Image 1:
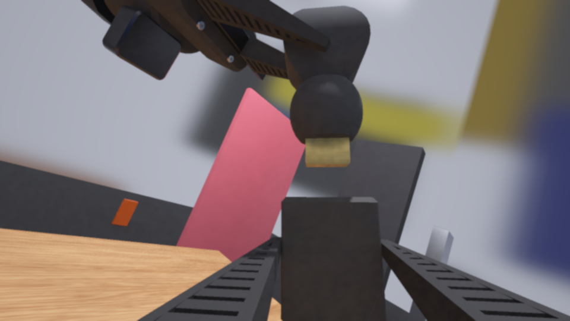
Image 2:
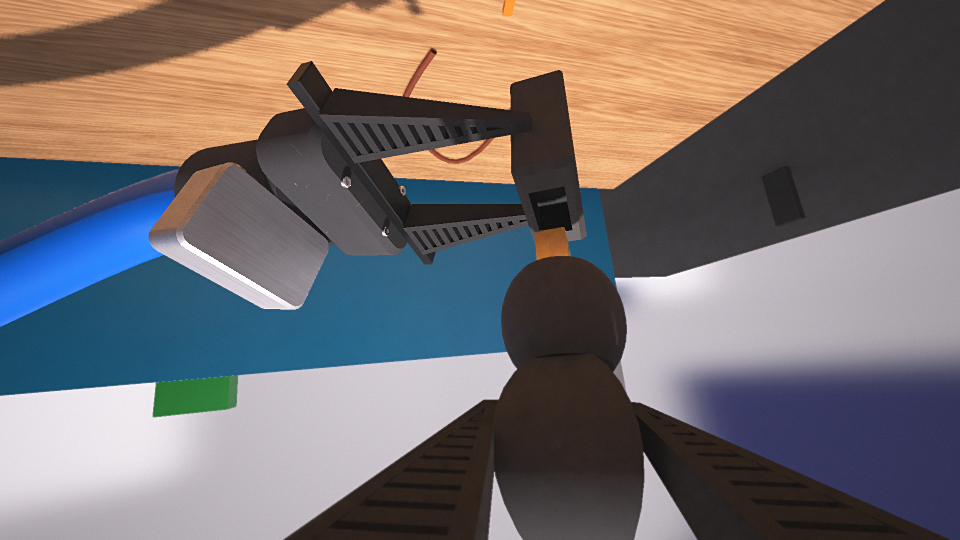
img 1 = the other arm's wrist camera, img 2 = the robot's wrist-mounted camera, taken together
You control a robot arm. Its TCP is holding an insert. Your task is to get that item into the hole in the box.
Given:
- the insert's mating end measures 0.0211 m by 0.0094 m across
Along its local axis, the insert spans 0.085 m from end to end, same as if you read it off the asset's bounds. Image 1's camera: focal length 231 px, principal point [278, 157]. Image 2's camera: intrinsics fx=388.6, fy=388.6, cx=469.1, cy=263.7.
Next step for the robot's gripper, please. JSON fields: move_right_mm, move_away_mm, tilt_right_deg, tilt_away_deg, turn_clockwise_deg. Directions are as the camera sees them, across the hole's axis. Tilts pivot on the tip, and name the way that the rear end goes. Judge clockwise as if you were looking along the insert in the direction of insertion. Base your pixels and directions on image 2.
{"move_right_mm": 0.0, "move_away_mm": 0.1, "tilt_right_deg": 0, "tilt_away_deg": 0, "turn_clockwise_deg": 0}
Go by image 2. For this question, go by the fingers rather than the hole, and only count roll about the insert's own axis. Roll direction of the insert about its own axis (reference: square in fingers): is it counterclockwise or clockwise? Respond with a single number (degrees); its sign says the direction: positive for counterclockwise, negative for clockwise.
13
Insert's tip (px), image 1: [327, 165]
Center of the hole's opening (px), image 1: [328, 197]
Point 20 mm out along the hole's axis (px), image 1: [326, 156]
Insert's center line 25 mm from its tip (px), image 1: [325, 118]
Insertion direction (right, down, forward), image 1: [-0.01, 0.98, -0.18]
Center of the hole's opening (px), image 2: [551, 212]
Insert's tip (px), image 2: [554, 247]
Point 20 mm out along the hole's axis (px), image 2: [555, 258]
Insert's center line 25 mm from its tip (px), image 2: [560, 314]
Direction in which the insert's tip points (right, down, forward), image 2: [0.05, -0.83, 0.56]
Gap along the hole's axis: 15.5 mm
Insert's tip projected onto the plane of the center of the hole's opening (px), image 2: [551, 212]
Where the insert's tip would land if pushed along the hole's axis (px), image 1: [328, 197]
